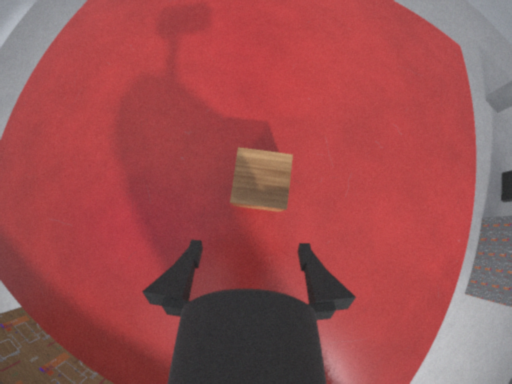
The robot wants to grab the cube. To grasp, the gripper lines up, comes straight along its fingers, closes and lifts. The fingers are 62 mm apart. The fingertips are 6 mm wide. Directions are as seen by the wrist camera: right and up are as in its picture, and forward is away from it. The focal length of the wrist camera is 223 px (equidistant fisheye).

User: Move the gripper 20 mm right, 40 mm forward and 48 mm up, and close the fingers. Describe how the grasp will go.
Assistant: A finger hits the cube on the way in.

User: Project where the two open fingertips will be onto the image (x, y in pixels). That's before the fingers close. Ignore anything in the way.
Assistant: (237, 175) and (312, 177)

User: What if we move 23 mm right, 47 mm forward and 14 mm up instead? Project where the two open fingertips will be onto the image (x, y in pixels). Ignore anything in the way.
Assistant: (242, 216) and (314, 217)

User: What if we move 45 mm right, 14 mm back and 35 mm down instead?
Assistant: (273, 304) and (363, 297)

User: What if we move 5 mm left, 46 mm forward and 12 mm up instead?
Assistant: (209, 217) and (282, 219)

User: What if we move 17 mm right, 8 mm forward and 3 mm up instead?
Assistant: (230, 238) and (320, 239)
